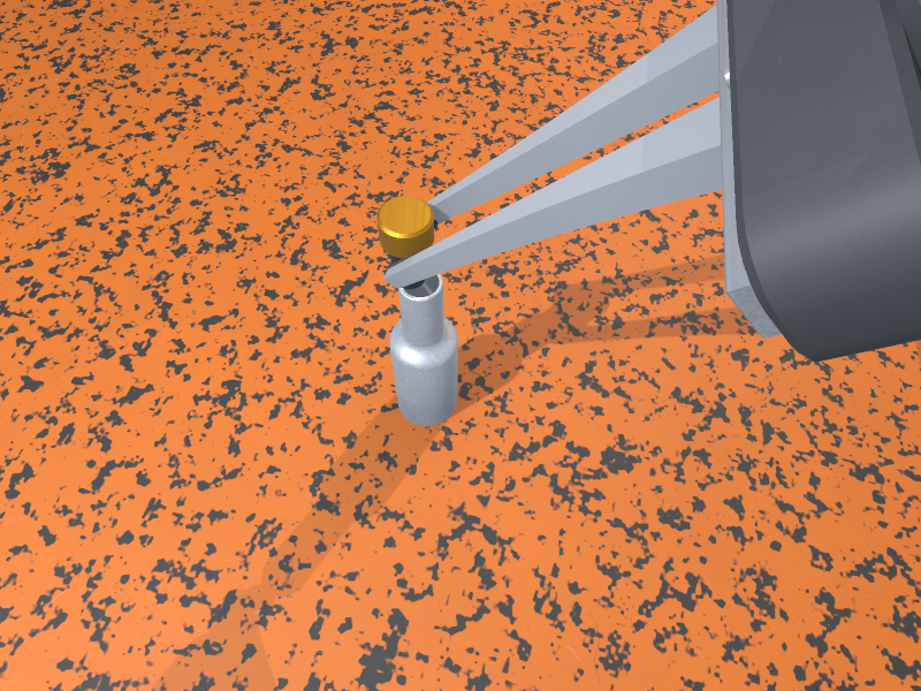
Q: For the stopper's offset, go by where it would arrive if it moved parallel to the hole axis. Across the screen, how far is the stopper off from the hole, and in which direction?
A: 3.7 mm to the left

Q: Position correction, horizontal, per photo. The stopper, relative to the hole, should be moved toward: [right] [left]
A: Right

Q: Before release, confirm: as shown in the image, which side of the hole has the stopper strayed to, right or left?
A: Left

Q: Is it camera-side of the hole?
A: Yes.

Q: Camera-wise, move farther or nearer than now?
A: Farther
